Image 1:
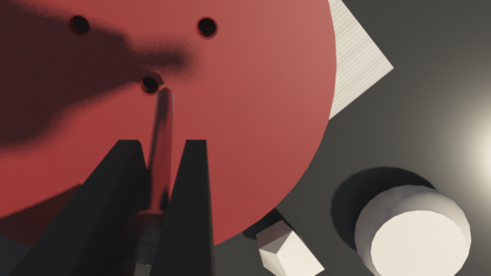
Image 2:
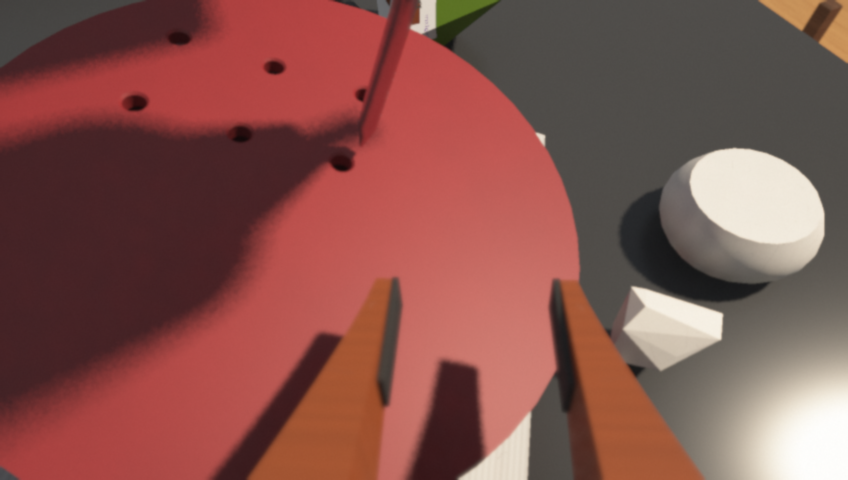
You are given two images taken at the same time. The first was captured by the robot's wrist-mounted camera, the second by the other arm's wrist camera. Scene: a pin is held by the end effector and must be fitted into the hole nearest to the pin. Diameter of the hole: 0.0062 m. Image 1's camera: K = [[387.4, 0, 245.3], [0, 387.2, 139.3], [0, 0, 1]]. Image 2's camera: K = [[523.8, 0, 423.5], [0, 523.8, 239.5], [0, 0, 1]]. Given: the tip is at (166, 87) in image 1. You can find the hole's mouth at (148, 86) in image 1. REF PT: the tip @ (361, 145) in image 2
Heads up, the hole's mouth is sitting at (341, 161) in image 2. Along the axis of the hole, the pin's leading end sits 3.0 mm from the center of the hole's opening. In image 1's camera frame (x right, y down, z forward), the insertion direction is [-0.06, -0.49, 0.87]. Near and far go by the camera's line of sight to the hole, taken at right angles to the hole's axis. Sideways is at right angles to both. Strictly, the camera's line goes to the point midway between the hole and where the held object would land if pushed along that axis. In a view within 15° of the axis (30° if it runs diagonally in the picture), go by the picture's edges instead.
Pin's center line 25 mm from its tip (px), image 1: (163, 119)
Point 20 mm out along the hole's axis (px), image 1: (138, 110)
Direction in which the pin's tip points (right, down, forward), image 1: [-0.14, -0.48, 0.86]
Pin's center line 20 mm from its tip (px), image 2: (377, 91)
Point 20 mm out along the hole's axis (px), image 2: (350, 111)
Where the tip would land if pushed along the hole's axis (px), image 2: (359, 152)
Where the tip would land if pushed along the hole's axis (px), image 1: (167, 84)
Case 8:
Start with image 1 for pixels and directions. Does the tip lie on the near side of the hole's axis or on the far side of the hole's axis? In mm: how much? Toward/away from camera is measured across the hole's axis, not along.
3.3 mm to the near side
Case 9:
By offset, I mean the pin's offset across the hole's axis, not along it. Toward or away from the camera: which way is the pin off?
Toward the camera
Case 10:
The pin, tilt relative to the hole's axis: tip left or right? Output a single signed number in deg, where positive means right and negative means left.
-4
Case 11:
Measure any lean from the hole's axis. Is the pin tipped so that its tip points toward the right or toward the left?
Its tip points toward the left.
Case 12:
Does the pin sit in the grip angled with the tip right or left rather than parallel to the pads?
Left
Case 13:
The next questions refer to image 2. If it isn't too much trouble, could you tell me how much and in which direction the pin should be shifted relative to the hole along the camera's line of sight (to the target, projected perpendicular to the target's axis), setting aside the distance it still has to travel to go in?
4.7 mm toward the camera
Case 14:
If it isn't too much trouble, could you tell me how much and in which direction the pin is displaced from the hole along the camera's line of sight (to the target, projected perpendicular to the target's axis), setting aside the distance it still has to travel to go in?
4.7 mm away from the camera
